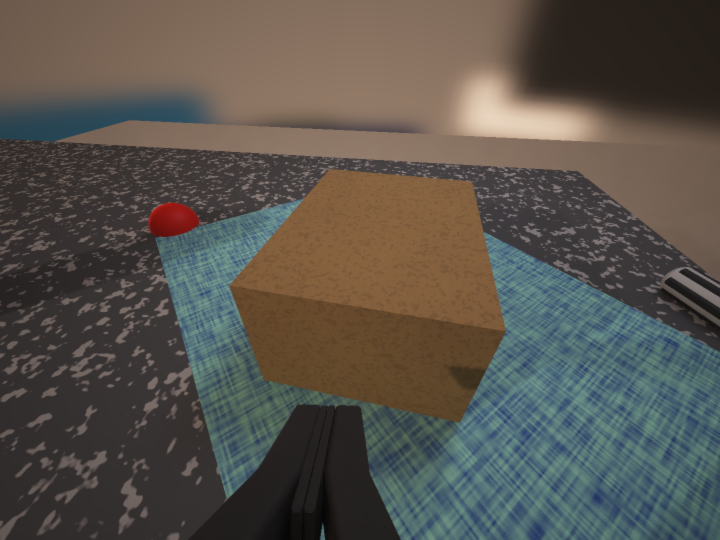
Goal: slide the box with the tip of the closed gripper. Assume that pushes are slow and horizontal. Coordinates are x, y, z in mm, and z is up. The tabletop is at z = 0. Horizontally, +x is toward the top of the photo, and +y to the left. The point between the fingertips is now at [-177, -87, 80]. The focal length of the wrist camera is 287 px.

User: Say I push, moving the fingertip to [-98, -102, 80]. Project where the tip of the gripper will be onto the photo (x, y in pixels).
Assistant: [368, 271]

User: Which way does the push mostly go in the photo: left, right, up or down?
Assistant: up

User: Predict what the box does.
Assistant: It slides along with almost no turn.
